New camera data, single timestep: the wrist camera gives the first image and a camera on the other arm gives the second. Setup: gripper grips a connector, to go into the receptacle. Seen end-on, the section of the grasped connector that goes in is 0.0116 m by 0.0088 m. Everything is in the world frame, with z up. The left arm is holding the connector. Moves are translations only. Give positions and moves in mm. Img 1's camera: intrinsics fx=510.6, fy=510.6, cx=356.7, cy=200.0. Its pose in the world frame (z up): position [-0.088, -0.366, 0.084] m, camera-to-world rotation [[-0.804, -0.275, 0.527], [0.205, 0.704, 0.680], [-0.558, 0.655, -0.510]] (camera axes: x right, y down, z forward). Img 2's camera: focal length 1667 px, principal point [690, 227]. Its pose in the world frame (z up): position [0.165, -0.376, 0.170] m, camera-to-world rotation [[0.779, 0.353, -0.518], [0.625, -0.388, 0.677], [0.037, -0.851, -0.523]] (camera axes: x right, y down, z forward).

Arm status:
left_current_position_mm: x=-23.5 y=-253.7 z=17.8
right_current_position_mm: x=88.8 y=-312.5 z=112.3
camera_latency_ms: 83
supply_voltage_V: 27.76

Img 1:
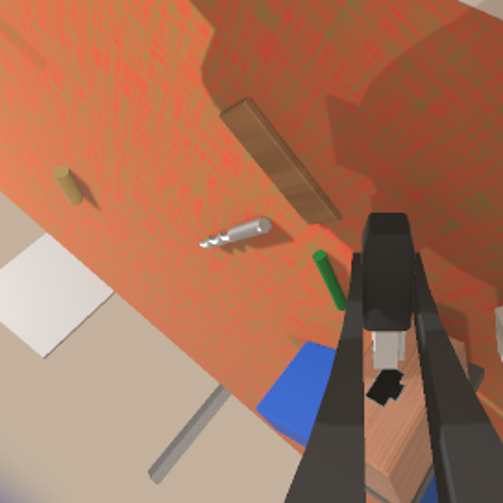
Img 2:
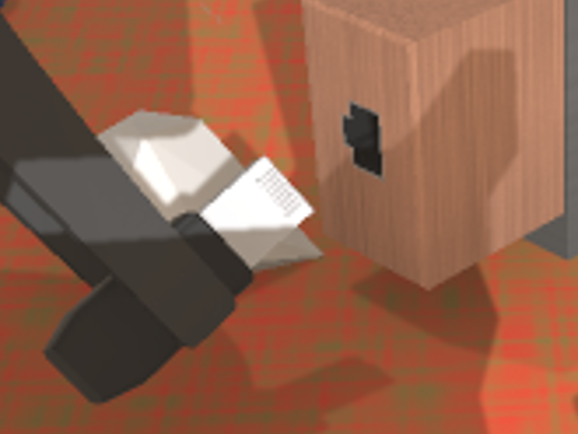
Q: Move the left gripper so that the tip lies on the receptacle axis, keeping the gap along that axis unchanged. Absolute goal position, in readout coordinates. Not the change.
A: x=-21.9 y=-253.7 z=20.1
